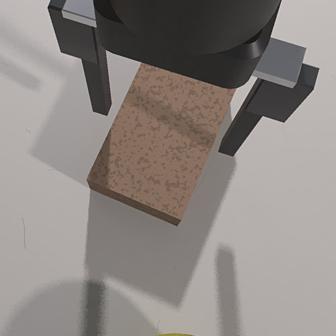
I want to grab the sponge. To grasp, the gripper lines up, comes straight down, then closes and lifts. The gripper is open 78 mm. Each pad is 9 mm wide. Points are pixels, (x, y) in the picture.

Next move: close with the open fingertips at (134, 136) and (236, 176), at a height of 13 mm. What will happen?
A finger hits the sponge on the way in.
